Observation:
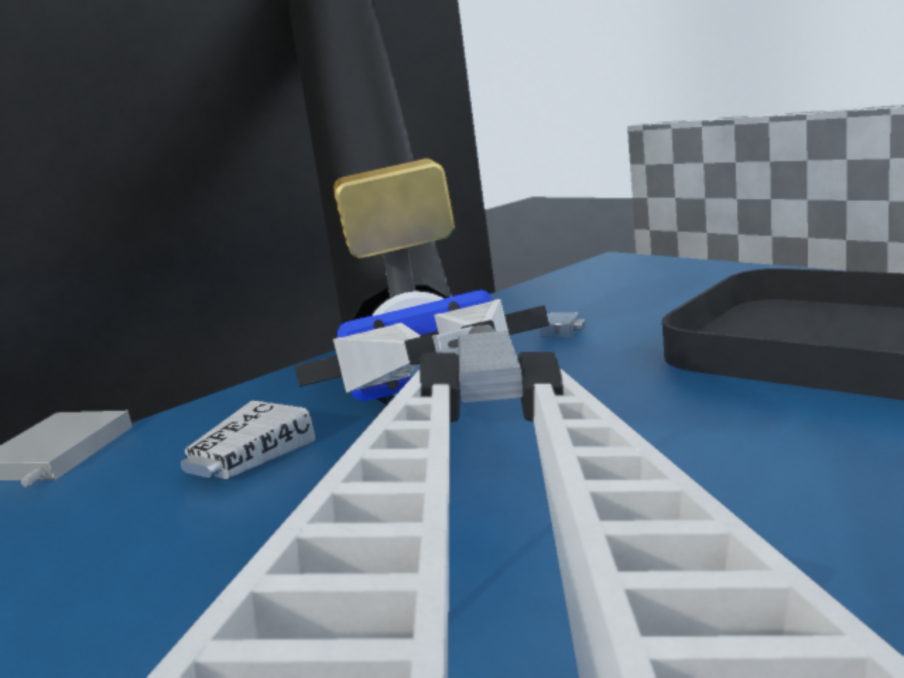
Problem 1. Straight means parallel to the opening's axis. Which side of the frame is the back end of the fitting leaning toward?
Left
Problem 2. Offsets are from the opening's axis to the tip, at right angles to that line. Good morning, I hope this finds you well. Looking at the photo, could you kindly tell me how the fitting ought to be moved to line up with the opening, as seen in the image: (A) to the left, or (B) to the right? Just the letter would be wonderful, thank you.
A
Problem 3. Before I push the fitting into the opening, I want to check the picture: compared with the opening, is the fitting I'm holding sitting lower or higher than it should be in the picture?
higher
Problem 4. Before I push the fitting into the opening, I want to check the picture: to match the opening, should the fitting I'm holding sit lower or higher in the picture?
lower
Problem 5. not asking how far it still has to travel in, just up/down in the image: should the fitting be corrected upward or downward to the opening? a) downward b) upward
a
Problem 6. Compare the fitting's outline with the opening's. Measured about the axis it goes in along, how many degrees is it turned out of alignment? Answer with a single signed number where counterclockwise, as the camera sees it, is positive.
-8 degrees
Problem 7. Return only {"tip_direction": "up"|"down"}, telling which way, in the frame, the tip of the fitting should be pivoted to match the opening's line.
{"tip_direction": "down"}
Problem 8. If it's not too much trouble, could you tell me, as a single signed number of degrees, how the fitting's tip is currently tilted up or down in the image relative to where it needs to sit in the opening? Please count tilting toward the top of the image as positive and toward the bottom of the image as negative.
+12°
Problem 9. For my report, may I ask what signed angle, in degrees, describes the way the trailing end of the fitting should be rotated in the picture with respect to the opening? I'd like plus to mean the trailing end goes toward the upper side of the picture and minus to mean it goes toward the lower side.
+12°
